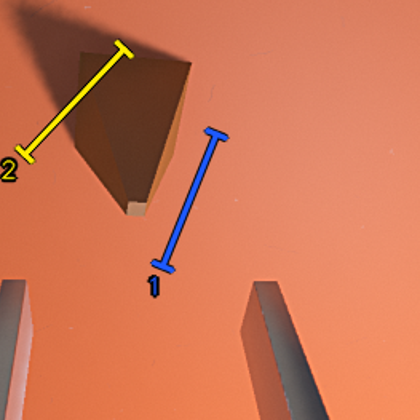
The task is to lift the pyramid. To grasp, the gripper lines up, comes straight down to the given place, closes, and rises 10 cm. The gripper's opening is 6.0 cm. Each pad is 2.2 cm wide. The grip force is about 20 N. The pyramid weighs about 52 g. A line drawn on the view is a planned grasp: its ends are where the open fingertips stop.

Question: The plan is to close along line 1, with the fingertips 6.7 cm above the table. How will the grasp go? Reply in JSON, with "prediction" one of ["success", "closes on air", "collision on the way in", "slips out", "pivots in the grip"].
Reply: {"prediction": "closes on air"}
